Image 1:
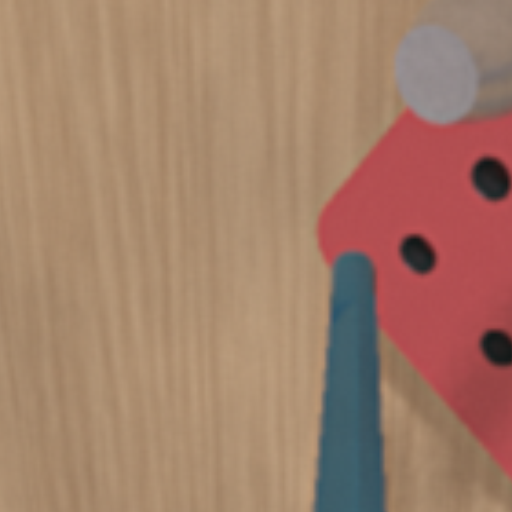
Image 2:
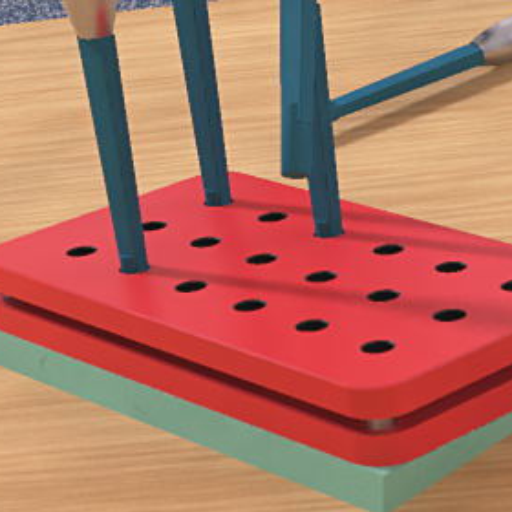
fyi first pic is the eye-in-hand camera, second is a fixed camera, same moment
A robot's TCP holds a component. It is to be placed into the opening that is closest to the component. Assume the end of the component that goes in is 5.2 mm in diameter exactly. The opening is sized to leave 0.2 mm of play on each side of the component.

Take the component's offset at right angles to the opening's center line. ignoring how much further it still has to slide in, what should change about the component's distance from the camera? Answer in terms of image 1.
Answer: make it closer
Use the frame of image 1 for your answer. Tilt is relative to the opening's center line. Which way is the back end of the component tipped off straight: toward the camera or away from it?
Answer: The back end is tipped toward the camera.
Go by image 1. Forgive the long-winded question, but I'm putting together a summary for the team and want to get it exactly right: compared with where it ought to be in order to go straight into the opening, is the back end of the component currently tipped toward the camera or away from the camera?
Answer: Toward
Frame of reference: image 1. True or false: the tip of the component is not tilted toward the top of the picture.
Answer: False
